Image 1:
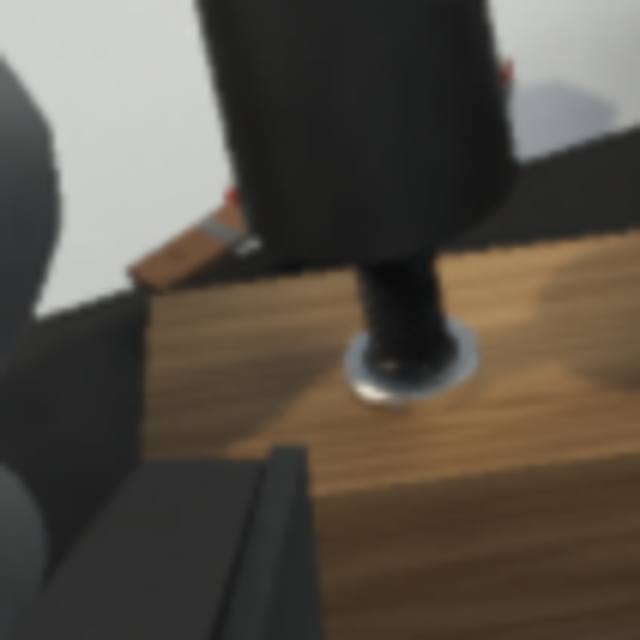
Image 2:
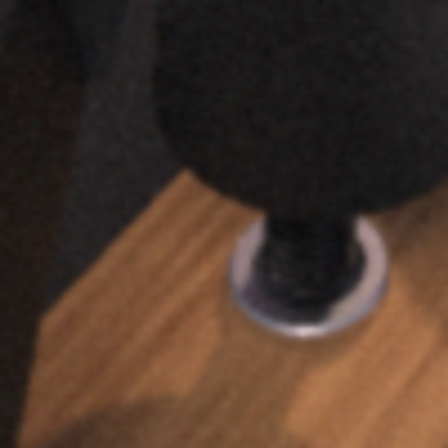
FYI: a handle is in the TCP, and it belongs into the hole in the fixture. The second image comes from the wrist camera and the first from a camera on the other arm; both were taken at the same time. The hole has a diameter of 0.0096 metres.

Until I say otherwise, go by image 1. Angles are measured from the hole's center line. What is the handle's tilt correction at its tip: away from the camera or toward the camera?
The tip needs 4° away from the camera.

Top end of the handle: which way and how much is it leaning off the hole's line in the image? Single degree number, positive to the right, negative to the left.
-2°

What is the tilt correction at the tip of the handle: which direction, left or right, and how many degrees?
Left, 2°

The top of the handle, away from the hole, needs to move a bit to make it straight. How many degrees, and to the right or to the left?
2° to the right
